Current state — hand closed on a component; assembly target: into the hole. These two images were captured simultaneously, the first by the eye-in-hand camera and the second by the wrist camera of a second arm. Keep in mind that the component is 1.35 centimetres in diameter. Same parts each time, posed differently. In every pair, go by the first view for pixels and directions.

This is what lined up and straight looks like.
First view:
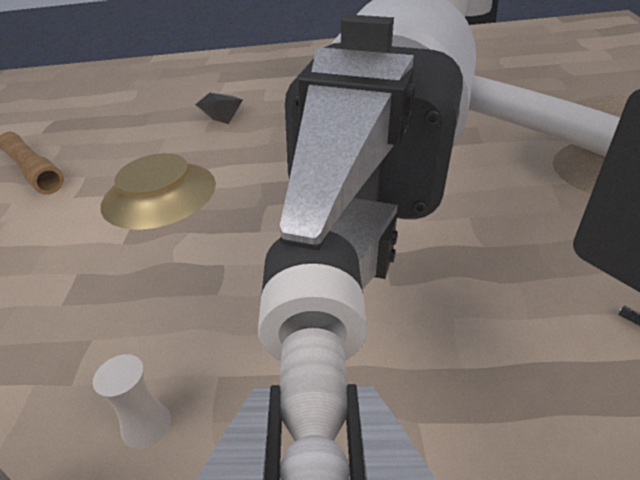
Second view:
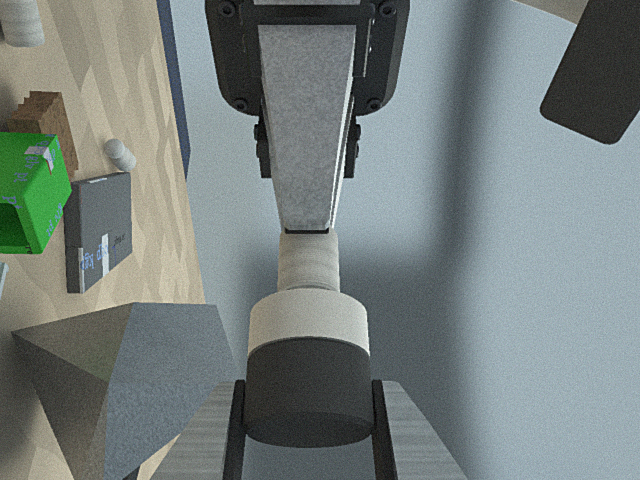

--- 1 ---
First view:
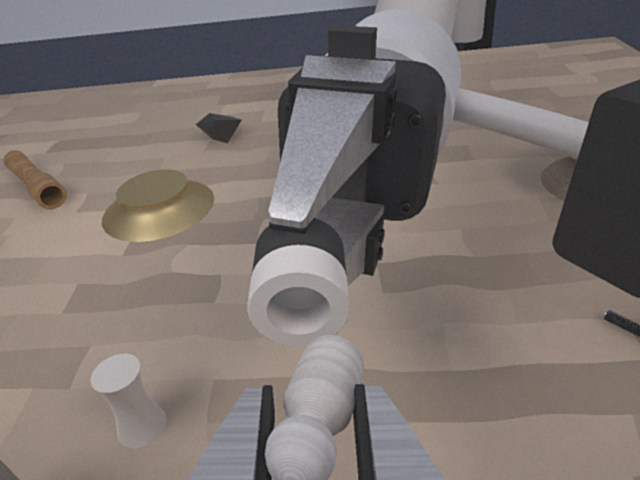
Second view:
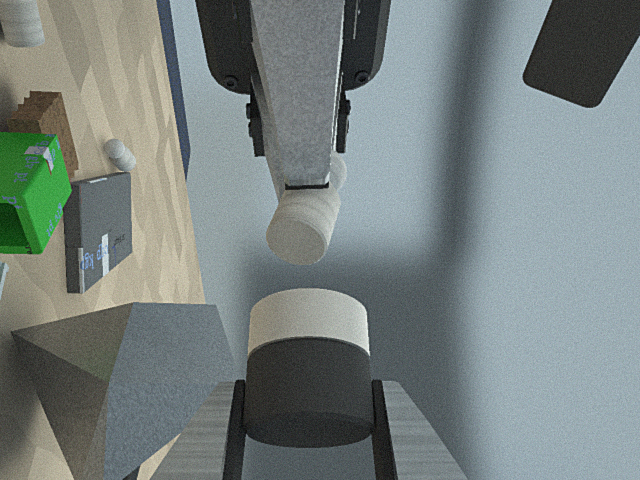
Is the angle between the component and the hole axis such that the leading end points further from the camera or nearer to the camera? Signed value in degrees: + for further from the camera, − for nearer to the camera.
13.7
